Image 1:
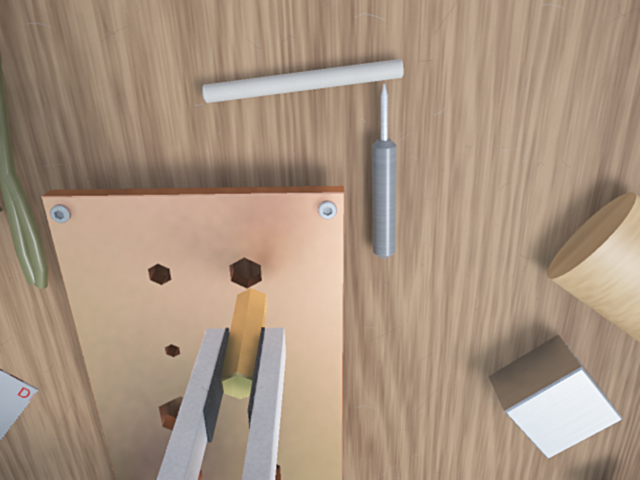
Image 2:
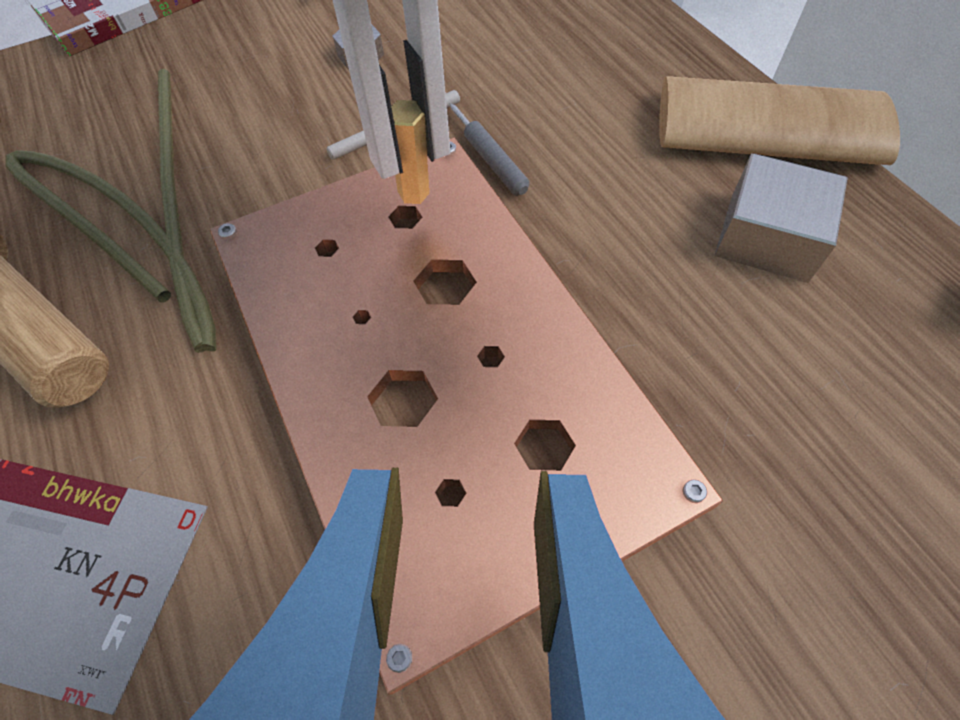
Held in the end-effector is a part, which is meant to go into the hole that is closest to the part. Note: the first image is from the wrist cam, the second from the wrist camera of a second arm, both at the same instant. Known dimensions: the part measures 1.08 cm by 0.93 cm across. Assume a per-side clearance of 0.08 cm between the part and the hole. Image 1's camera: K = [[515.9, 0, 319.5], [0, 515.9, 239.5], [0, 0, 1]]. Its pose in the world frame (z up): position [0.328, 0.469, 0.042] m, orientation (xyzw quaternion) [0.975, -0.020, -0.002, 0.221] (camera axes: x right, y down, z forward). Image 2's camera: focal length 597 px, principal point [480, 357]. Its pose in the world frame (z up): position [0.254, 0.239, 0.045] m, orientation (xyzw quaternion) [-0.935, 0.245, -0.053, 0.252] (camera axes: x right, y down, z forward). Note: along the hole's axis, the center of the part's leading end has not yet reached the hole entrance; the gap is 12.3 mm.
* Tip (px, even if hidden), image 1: [252, 299]
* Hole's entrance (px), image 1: [245, 273]
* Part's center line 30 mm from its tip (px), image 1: [241, 370]
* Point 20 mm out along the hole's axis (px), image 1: [237, 305]
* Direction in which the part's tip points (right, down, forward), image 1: [-0.01, -0.55, 0.83]
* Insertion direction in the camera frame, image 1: [-0.01, -0.43, 0.90]
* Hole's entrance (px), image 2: [405, 217]
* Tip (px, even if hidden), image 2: [413, 193]
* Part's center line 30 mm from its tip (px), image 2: [406, 127]
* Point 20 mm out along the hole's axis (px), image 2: [397, 173]
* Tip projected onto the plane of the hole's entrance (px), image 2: [417, 218]
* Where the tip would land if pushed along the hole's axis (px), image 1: [256, 280]
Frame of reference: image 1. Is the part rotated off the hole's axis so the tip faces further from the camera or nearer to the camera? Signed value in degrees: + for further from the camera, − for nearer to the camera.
-8
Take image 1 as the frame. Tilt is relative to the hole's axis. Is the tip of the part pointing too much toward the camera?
Yes
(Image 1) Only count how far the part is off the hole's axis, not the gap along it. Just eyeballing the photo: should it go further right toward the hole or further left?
It should go further left.
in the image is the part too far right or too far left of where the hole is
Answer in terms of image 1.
too far right
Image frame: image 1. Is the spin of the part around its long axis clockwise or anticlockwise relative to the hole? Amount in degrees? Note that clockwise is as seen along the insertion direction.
0°
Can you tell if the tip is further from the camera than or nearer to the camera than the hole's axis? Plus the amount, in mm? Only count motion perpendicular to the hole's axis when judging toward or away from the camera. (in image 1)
Further, 1.9 mm
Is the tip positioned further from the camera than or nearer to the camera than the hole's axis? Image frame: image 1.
Further
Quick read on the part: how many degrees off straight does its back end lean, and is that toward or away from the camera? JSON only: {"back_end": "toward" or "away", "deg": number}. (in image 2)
{"back_end": "toward", "deg": 8}
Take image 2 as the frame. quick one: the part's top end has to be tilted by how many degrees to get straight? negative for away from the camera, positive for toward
-8°
